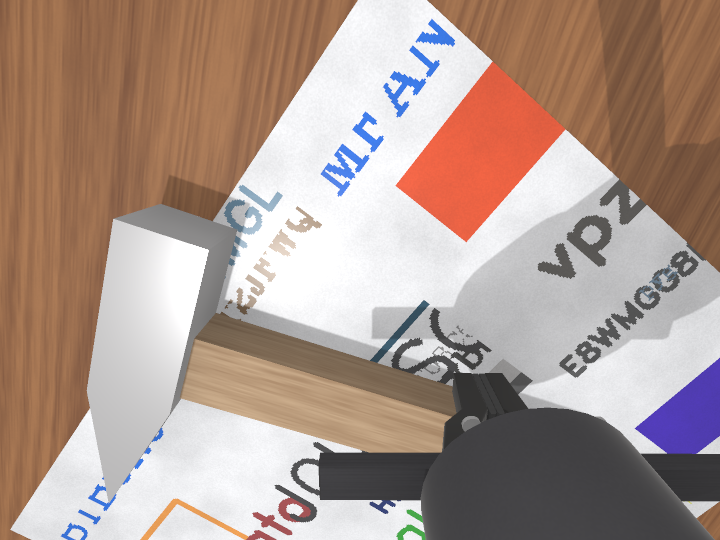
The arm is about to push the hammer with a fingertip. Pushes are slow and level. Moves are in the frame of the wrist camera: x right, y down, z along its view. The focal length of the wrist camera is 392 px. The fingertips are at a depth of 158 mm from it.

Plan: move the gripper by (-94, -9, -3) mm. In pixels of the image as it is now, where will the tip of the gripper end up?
(243, 361)

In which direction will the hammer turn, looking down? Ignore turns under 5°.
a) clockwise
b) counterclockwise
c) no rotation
a

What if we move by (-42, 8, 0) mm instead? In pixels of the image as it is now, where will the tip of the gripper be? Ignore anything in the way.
(372, 402)

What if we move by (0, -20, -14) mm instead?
(488, 338)

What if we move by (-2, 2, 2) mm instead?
(469, 385)
